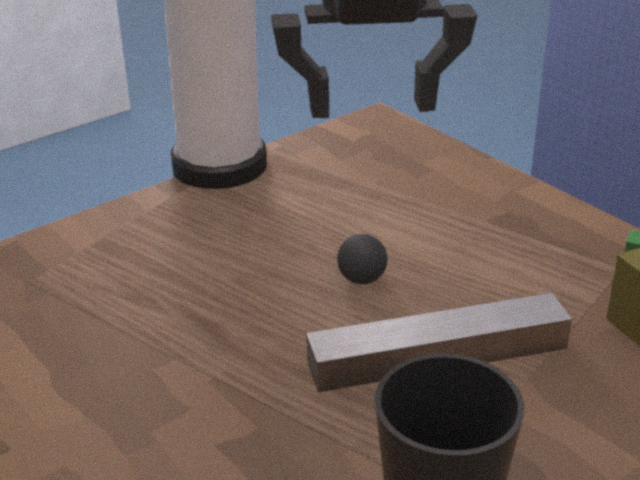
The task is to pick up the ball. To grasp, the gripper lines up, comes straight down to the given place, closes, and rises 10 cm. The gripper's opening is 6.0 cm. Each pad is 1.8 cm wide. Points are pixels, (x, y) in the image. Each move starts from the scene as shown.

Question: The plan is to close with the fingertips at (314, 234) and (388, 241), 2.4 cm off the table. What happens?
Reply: A finger catches its edge, and pushes it aside.

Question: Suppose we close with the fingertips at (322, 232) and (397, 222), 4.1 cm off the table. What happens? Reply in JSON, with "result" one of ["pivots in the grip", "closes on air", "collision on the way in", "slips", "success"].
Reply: {"result": "closes on air"}

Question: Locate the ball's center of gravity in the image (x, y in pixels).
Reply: (362, 259)

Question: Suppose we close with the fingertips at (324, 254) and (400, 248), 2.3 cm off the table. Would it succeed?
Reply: Yes.

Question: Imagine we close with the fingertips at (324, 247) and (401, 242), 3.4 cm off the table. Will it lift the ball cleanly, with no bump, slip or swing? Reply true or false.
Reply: false

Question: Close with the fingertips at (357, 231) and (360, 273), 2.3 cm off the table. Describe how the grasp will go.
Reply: It's held firmly, and lifts cleanly.

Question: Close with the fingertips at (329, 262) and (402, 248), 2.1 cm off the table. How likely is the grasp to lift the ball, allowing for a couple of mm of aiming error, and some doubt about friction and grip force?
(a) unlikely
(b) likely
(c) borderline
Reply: b
